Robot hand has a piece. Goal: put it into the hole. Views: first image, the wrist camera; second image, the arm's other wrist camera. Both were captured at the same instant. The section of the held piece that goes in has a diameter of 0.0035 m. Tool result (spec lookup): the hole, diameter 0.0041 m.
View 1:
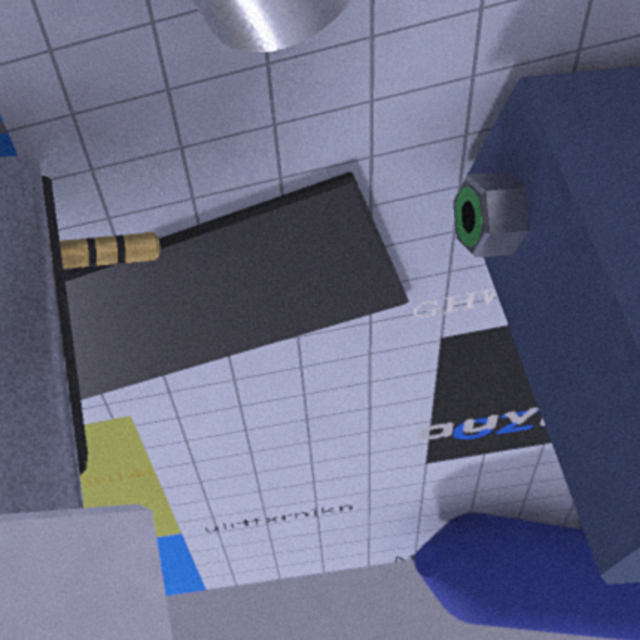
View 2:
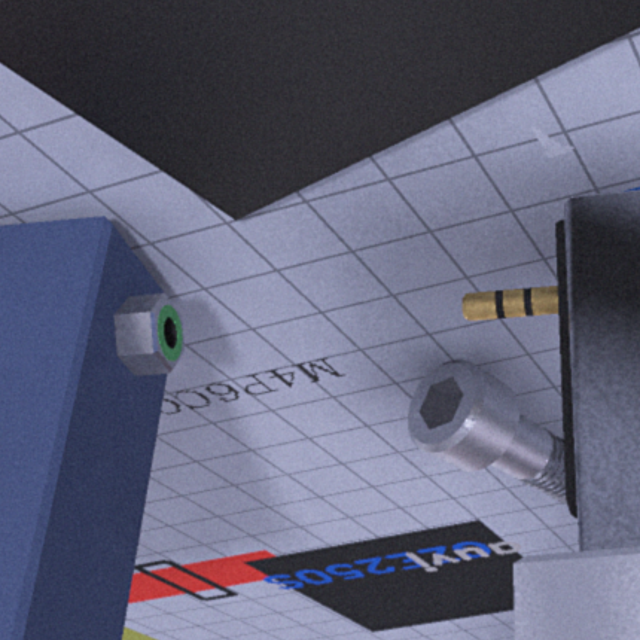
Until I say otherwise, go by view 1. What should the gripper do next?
It's lined up and straight, so push it straight in.
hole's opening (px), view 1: [468, 216]
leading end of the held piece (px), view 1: [158, 245]
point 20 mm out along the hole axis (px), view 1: [301, 231]
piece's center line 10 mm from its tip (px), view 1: [76, 253]
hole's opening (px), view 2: [170, 333]
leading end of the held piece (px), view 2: [463, 307]
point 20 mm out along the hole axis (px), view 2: [326, 319]
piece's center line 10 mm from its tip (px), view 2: [543, 300]
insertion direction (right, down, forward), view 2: [-1.00, 0.08, 0.05]
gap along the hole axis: 37.3 mm
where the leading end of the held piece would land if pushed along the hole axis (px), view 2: [169, 332]
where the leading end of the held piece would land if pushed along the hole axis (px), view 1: [468, 217]
